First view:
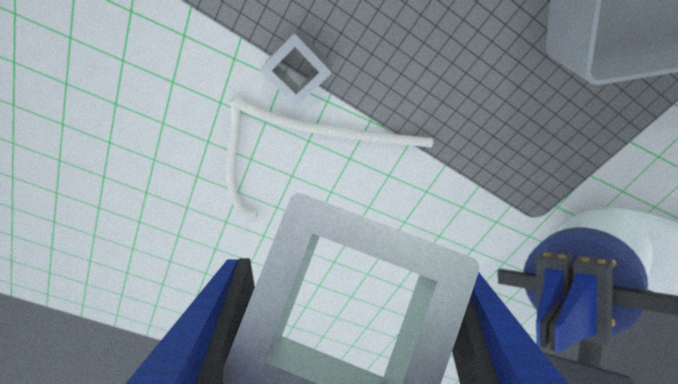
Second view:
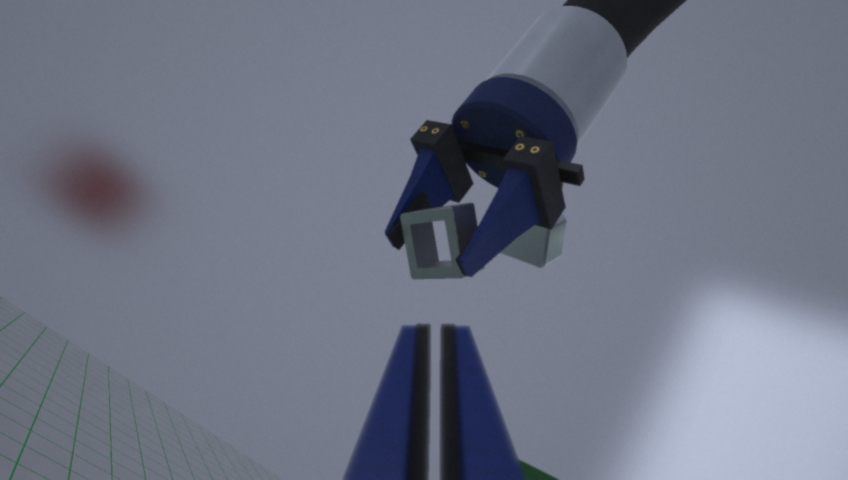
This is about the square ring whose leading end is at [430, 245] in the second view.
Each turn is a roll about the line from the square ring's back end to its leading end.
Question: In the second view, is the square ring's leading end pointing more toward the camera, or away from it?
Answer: toward
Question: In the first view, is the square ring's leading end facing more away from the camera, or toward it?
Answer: away
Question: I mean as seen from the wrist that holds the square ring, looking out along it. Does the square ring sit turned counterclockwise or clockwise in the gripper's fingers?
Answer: clockwise
